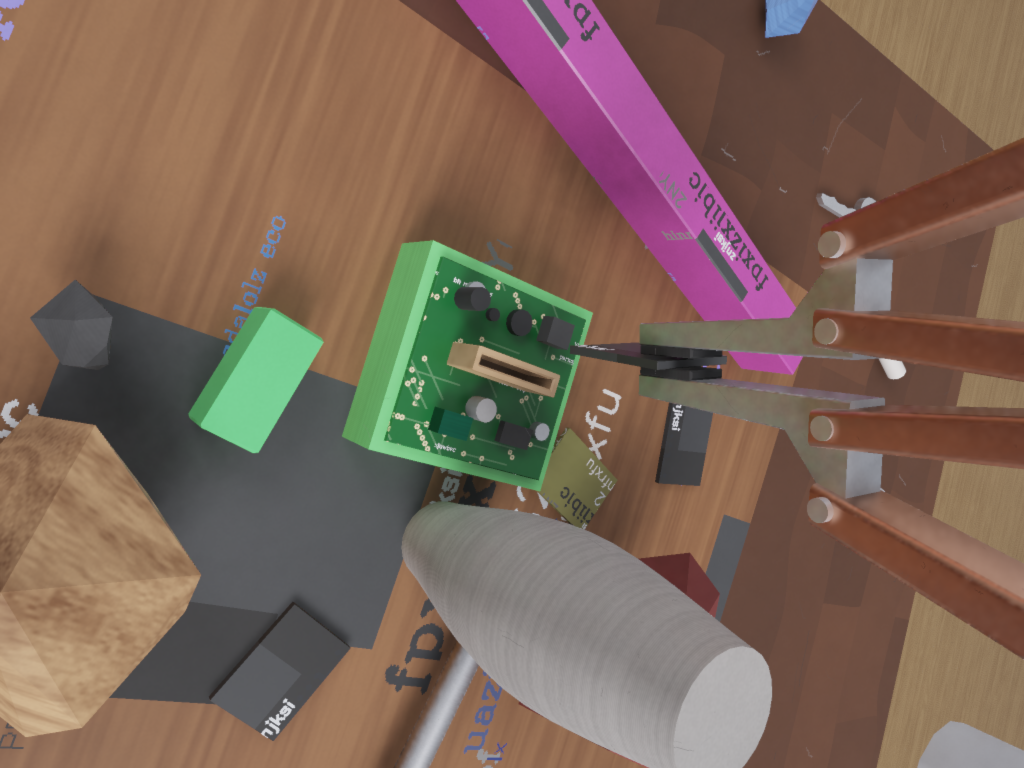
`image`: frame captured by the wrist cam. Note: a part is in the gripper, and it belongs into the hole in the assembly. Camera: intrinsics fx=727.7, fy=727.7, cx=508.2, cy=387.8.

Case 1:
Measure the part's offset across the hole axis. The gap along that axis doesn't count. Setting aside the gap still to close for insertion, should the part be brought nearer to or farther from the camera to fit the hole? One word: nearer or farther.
nearer
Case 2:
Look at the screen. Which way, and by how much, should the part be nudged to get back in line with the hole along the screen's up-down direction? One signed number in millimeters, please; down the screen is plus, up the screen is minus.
+10 mm
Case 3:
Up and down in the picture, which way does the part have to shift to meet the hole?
Down
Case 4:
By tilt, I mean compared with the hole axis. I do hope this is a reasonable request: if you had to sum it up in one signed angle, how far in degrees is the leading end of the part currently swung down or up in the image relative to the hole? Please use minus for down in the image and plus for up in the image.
+2°
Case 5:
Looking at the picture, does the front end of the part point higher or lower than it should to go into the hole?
higher
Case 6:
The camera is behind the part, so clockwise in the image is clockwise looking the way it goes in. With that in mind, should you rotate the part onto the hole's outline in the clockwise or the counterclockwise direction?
Rotate it in the clockwise direction.
